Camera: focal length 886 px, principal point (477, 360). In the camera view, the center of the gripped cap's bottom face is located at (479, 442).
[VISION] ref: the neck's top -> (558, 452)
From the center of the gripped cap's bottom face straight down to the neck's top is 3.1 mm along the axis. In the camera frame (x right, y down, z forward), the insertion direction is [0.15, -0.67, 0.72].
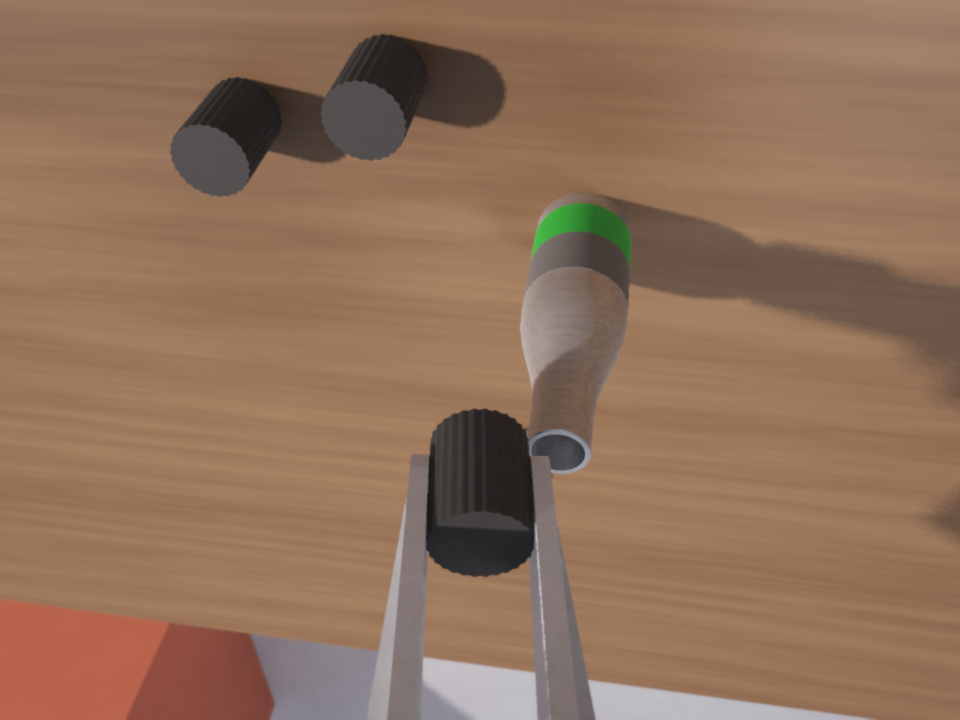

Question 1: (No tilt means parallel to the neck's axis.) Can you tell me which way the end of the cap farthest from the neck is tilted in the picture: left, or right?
Right
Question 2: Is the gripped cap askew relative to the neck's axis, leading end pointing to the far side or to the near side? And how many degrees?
far side, 1°
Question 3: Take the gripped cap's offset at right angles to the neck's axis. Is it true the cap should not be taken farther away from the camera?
No
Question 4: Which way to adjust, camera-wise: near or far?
Far.
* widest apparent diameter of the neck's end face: 66 px
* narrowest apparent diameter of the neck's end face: 43 px
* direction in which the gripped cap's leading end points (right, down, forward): [-0.01, -0.67, 0.74]
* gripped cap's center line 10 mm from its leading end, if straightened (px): (469, 492)
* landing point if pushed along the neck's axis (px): (482, 428)
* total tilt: 9°
